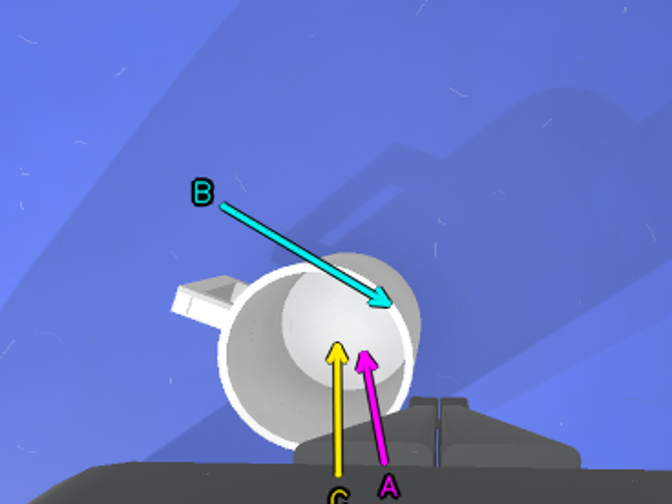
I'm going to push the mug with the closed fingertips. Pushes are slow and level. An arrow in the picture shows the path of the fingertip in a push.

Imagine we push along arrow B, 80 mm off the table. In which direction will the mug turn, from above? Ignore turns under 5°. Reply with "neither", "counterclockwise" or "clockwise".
clockwise
